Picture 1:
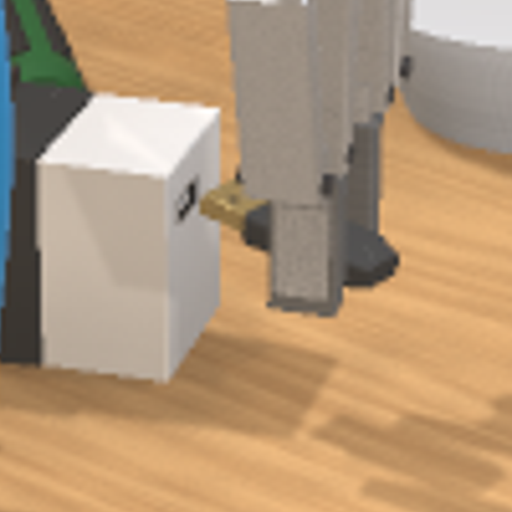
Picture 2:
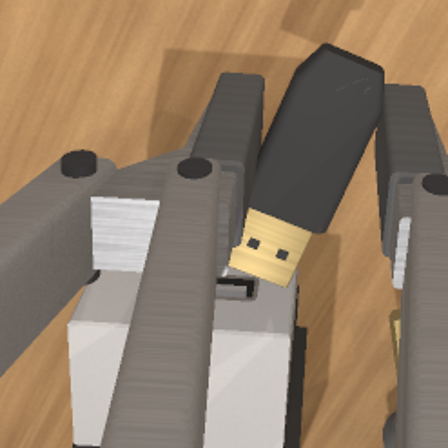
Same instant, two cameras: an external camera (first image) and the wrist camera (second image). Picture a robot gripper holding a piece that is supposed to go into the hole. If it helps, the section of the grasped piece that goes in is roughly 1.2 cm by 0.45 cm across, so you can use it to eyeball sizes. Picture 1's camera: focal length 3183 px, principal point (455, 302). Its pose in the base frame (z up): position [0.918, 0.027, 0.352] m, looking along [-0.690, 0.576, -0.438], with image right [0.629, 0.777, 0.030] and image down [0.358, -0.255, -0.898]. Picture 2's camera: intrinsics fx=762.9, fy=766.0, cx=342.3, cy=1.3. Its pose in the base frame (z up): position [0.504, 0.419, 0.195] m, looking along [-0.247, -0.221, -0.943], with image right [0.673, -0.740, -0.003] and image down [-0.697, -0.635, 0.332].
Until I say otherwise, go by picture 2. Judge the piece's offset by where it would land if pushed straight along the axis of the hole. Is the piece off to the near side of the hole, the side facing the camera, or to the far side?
near

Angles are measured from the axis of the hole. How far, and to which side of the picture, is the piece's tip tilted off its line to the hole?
20.6° to the left

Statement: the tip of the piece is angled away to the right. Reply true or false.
false

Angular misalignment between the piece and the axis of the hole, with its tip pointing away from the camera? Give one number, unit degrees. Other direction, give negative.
-6.2

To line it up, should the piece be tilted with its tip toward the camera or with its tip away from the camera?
Tilt it 6.2° with its tip away from the camera.

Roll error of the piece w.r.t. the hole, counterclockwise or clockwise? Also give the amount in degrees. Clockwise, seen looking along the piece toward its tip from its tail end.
Counterclockwise, 0.1°

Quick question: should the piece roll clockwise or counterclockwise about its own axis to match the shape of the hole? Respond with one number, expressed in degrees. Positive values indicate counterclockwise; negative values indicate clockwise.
-0.1

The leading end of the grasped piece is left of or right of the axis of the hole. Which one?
Right
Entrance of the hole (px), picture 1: (187, 200)
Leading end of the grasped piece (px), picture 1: (217, 194)
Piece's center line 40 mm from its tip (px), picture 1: (376, 268)
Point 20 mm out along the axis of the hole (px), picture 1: (279, 211)
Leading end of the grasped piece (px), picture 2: (256, 269)
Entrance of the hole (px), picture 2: (220, 286)
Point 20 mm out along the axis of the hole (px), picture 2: (222, 193)
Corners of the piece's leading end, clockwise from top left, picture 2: (225, 250), (288, 275), (287, 289), (222, 264)
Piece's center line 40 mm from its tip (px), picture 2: (349, 67)
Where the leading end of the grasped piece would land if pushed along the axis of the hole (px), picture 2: (254, 309)
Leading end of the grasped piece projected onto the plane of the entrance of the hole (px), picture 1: (177, 189)

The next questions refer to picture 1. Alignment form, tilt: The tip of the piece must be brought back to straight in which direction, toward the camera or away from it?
The tip must be brought back 14.9° toward the camera.

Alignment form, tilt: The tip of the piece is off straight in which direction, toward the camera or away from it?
The tip is off straight by 14.9° away from the camera.
